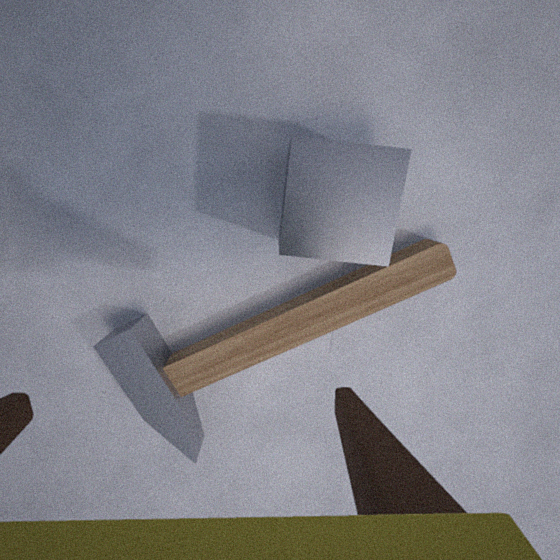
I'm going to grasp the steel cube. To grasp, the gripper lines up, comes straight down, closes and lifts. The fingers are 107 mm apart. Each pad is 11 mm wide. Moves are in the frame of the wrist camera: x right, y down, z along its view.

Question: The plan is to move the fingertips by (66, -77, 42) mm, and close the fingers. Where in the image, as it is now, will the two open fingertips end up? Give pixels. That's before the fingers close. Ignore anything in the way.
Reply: (235, 211) and (455, 208)

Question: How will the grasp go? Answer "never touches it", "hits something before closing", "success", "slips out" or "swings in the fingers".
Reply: success

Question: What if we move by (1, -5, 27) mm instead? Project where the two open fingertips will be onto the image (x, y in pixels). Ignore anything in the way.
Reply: (81, 369) and (325, 365)

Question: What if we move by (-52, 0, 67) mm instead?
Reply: (33, 358) and (222, 355)
